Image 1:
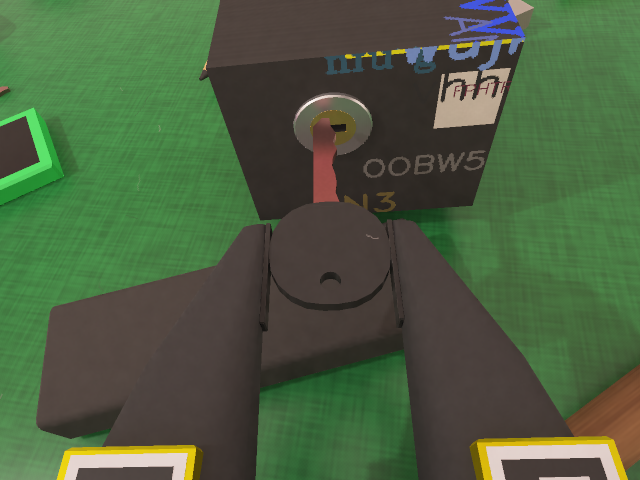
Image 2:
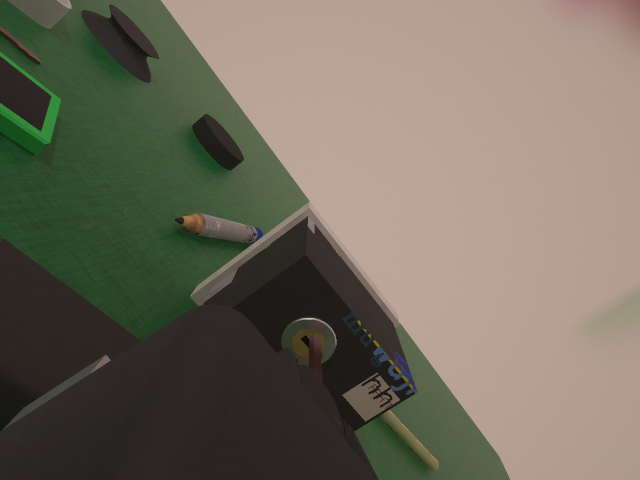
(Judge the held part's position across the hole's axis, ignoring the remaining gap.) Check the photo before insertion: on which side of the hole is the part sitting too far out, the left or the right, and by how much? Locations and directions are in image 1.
The left, 1.9 mm
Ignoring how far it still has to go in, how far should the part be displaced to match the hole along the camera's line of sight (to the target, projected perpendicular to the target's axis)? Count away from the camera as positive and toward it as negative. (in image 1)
+4.9 mm
